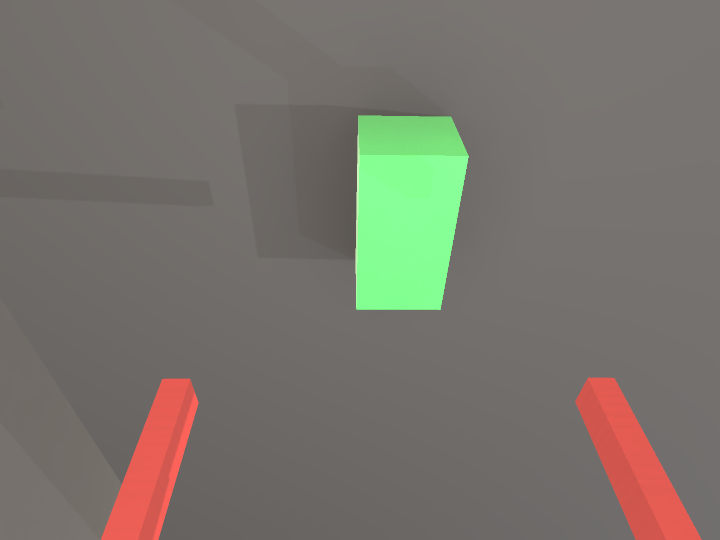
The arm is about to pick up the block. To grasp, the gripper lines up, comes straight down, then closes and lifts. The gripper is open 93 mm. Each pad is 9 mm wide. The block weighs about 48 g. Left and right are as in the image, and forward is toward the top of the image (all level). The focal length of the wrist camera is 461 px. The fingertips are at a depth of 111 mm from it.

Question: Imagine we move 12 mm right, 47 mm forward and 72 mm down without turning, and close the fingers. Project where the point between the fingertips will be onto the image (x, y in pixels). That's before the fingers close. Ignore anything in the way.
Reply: (418, 90)

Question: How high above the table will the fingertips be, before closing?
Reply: 8 mm

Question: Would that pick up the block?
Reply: No
